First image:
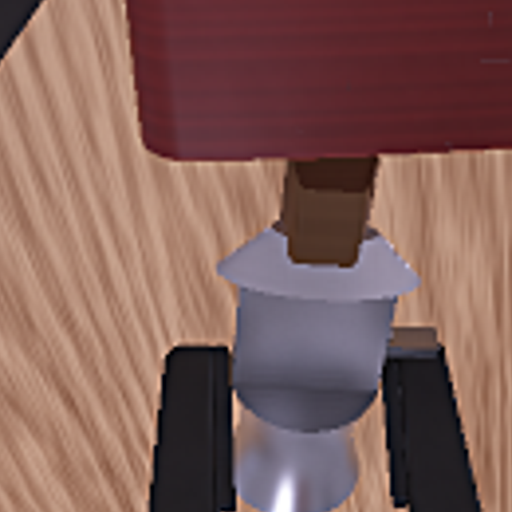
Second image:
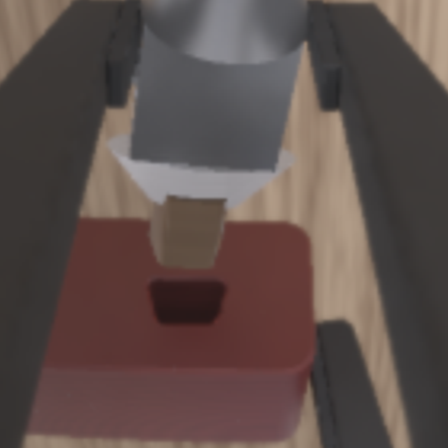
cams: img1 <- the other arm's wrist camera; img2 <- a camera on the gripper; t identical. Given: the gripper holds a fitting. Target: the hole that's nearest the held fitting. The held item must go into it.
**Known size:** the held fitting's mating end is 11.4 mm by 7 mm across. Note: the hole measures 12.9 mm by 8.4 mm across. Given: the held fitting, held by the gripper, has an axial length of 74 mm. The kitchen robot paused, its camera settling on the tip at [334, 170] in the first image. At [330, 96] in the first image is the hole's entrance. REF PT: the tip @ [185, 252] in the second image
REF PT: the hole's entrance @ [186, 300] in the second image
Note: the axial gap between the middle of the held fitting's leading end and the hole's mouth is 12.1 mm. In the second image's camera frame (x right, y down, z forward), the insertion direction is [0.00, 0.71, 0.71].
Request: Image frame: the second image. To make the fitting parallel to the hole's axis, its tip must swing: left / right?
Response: Right
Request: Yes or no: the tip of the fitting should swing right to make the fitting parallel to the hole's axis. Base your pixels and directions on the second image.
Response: Yes
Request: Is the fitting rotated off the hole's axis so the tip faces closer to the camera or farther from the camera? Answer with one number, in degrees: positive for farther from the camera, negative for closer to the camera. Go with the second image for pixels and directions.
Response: -13
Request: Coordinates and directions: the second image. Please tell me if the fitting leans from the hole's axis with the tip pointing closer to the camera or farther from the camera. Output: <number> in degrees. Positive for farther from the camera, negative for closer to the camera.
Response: -13
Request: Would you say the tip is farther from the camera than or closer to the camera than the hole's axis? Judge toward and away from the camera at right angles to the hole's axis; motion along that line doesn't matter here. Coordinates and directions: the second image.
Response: Farther
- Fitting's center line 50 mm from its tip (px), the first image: [302, 386]
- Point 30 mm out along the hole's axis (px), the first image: [339, 293]
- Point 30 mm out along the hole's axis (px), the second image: [182, 204]
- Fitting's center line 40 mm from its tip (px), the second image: [219, 47]
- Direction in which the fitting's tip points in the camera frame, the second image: [-0.13, 0.84, 0.52]
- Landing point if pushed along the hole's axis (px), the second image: [186, 288]
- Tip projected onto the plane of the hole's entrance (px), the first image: [330, 85]
